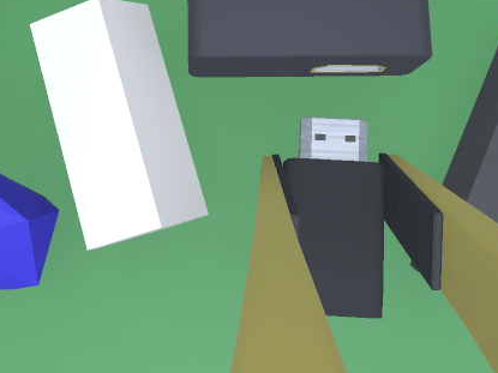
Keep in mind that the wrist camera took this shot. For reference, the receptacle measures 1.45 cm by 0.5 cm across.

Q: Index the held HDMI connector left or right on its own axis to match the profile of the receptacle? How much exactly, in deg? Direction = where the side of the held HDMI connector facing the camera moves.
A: 2° right
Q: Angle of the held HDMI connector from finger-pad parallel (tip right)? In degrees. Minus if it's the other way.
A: +4
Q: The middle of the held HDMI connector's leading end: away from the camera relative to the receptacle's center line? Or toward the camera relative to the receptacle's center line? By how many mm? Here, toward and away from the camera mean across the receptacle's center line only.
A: 3.7 mm toward
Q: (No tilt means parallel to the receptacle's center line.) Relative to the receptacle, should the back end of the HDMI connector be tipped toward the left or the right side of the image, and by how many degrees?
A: Toward the right side, 4 degrees
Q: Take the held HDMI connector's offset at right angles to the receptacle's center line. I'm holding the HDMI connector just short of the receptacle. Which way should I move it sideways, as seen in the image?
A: Right.
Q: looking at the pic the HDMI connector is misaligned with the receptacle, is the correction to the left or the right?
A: to the right
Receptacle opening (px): (348, 68)
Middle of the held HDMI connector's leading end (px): (334, 119)
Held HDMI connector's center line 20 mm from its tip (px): (332, 214)
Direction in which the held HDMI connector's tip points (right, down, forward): [0.06, -0.98, 0.19]
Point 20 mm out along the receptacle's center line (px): (353, 159)
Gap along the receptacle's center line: 11.6 mm
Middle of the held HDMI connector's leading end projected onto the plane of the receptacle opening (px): (331, 66)
